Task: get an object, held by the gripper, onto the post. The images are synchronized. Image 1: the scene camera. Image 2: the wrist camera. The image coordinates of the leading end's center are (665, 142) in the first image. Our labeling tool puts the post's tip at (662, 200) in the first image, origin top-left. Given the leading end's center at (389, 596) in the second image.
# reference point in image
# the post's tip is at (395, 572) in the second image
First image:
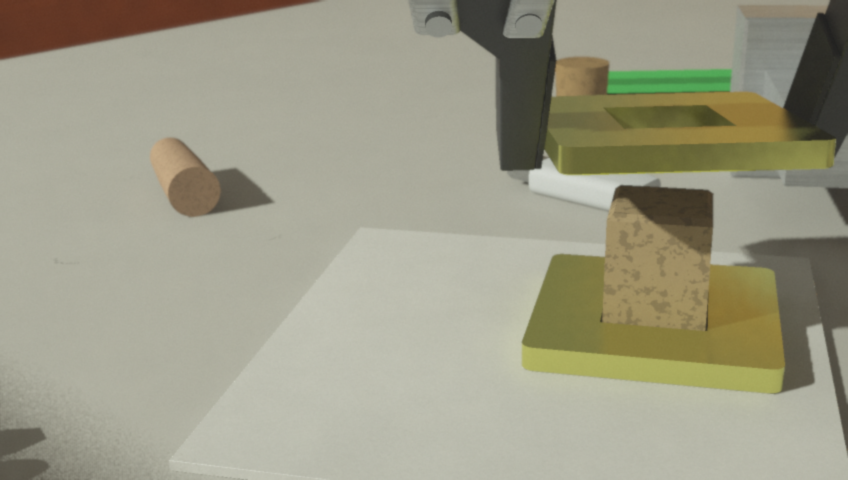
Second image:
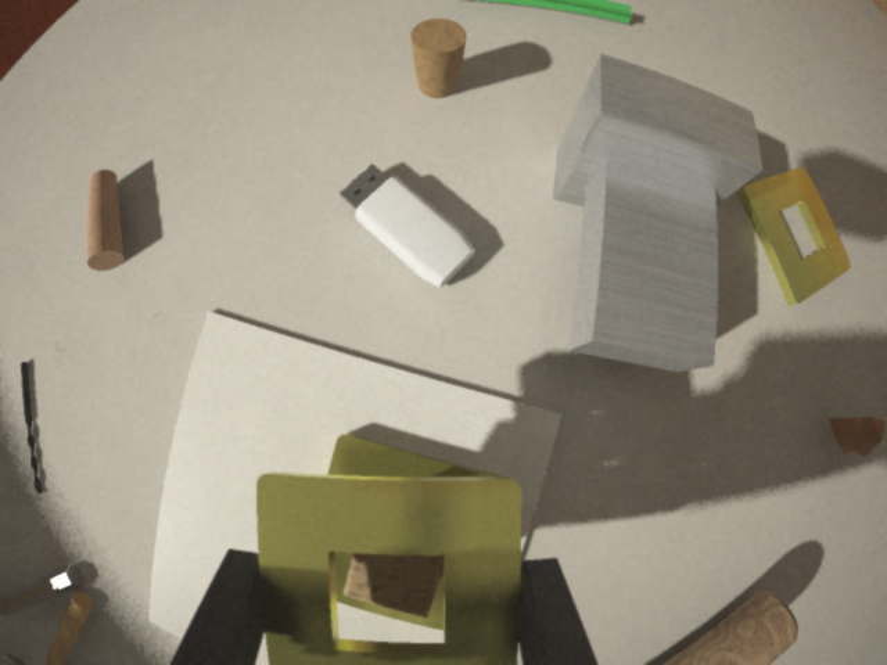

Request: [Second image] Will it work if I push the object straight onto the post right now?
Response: No. Tilt the object's tail end 4° farther from the camera, pivoting on its leading end. Roll it 16° clockwise, as seen from its tail end. Then slide it straight on.
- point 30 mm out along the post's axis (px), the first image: (671, 53)
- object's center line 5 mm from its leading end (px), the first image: (666, 117)
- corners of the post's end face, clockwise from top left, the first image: (620, 184), (707, 189), (707, 218), (613, 213)
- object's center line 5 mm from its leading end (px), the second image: (386, 605)
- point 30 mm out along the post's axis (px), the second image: (378, 639)
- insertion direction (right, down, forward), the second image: [-0.03, 0.15, 0.99]
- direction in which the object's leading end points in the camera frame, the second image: [-0.03, 0.22, 0.98]
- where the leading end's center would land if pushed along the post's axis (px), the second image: (394, 573)
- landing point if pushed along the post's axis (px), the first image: (662, 201)

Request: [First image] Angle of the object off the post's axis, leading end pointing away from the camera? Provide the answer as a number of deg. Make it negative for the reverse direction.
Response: -4

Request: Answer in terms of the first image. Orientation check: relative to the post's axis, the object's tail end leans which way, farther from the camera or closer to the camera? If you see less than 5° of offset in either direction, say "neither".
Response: neither
